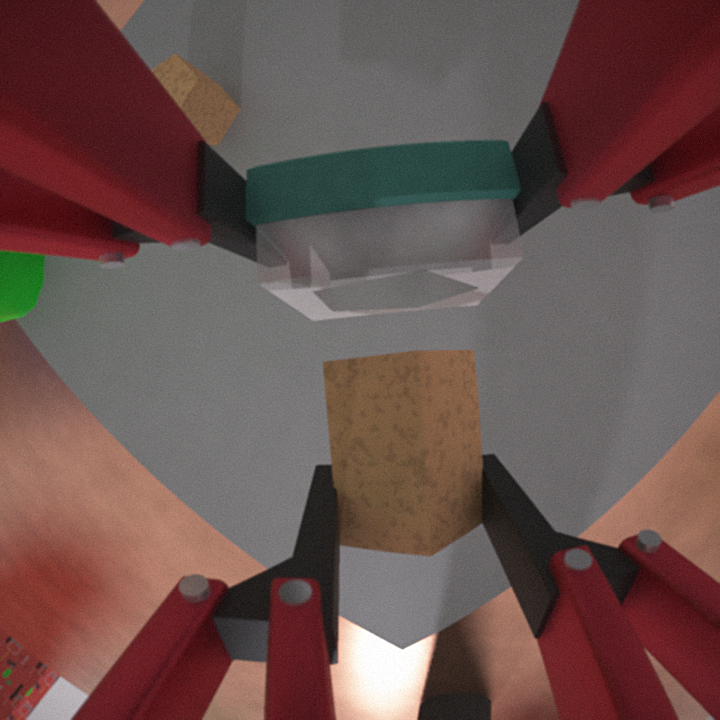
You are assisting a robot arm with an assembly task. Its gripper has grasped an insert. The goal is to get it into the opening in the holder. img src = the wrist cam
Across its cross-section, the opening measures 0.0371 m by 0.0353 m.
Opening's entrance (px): [393, 295]
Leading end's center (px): [396, 357]
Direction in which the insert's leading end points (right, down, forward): [-0.08, -0.99, 0.06]
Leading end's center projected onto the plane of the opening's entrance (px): [390, 296]
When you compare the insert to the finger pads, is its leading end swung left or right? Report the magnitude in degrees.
3° left
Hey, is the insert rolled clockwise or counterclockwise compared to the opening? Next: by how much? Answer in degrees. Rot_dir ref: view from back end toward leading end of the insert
5° counterclockwise
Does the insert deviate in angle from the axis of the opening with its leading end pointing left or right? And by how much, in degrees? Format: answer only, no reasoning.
0°
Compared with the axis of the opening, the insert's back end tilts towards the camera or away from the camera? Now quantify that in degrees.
0°
